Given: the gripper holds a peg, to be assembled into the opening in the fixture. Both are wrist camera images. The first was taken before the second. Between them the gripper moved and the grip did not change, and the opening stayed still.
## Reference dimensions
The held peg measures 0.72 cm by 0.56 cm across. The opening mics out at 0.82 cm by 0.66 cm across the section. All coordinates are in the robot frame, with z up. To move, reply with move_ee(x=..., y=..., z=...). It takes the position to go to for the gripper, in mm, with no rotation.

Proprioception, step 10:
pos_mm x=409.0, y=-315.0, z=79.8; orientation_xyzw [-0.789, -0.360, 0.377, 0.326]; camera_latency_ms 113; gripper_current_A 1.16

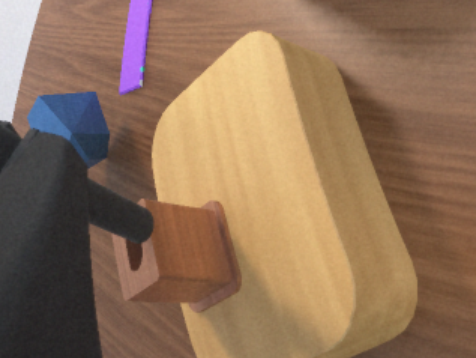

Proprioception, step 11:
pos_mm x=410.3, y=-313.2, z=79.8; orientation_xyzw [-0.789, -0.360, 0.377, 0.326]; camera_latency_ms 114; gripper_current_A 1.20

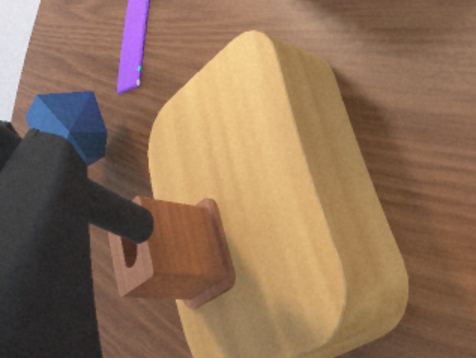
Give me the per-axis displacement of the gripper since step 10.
x=1.3, y=1.8, z=0.0
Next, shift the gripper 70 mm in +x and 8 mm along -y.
move_ee(x=480.3, y=-321.2, z=79.8)
